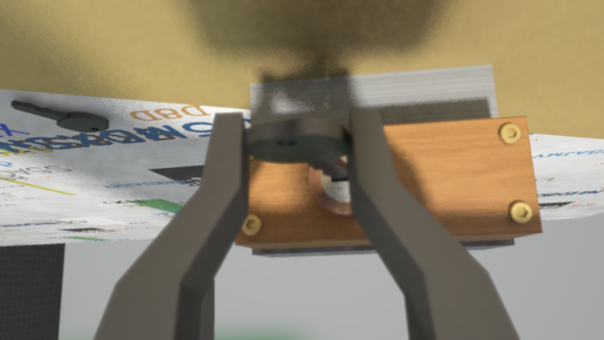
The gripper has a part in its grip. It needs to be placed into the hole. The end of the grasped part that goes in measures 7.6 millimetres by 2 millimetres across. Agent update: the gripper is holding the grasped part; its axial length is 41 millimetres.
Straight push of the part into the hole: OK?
No. Swing the part's back end 13° to the right, pivoting on its leading end. Move the part 1.6 mm to the right. Then slide it straight in.
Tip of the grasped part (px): (339, 174)
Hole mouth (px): (346, 176)
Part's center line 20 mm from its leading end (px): (315, 156)
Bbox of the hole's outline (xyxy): [330, 171, 361, 182]
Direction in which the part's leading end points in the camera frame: [0.34, 0.20, 0.92]
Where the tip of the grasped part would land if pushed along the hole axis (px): (340, 178)
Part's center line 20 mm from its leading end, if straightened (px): (335, 156)
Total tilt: 13°
